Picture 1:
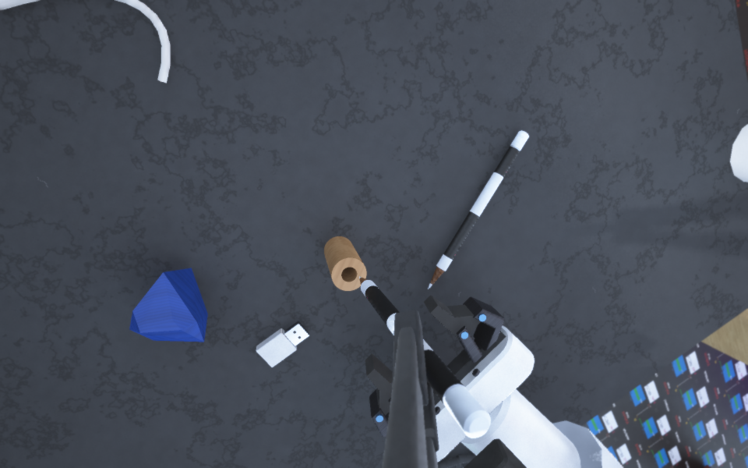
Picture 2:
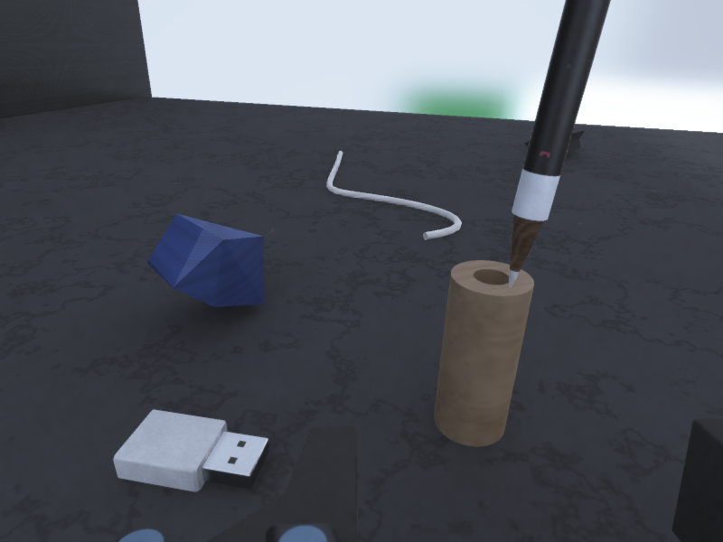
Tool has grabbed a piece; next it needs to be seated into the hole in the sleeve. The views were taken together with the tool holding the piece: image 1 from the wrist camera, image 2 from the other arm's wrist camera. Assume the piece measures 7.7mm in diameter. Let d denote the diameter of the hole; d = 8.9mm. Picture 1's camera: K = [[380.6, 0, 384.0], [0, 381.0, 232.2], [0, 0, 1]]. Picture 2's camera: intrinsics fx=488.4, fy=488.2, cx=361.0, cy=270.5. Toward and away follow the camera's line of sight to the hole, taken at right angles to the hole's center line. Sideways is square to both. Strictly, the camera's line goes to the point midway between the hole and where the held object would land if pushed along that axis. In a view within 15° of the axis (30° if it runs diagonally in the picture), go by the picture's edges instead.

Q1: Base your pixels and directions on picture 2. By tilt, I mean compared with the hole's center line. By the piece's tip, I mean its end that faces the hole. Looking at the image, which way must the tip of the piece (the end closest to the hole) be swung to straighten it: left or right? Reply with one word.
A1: right
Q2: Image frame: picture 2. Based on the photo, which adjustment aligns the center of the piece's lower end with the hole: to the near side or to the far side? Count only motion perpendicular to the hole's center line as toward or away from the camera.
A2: Far side
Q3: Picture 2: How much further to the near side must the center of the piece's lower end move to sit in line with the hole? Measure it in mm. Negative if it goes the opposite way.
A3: -4.3
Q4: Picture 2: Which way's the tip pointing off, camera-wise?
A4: Toward the camera.
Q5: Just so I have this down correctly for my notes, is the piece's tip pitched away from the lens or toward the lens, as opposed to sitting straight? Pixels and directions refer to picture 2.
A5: Toward
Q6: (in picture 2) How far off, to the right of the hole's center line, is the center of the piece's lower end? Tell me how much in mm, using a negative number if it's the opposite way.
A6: 4.5
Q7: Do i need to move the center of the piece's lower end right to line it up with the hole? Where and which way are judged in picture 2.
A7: No
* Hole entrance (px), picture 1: (349, 274)
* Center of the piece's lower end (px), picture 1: (359, 277)
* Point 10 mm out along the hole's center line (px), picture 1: (352, 281)
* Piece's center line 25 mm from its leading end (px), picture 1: (371, 291)
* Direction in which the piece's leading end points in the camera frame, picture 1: [-0.29, -0.18, 0.94]
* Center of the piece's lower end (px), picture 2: (510, 286)
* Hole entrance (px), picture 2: (491, 276)
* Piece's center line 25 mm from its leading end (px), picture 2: (538, 181)
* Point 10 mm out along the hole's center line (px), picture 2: (497, 238)
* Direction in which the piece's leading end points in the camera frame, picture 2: [-0.12, 0.90, 0.41]
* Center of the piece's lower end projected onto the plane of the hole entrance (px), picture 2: (509, 287)
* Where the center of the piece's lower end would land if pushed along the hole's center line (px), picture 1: (359, 276)
